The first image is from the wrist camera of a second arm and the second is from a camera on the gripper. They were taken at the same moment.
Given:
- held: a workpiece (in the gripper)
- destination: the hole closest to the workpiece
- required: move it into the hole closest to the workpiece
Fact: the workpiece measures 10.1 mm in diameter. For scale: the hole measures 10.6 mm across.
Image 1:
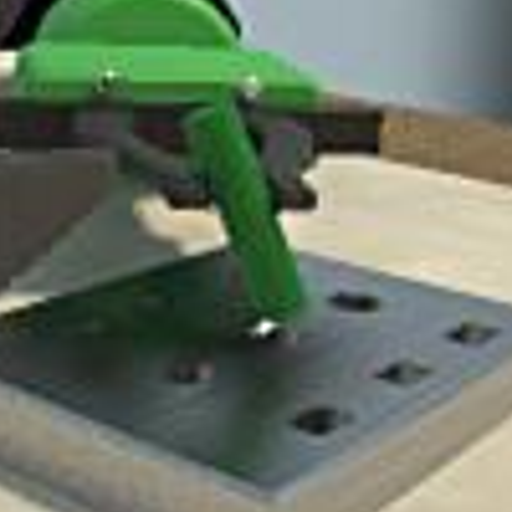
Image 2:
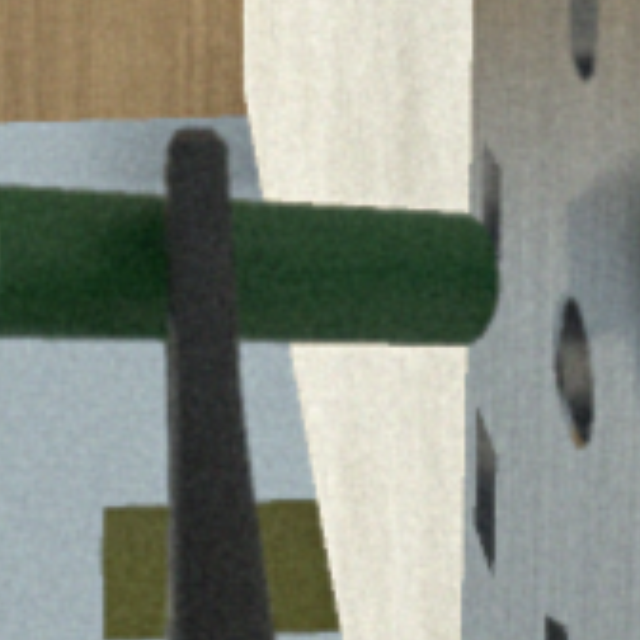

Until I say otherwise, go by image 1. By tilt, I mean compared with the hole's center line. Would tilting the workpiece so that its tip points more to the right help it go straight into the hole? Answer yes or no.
no
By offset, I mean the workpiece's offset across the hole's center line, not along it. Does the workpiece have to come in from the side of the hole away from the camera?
No
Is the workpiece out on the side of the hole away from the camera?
No
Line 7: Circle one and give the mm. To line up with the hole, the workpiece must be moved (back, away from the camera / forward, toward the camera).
Back, away from the camera, 7.0 mm
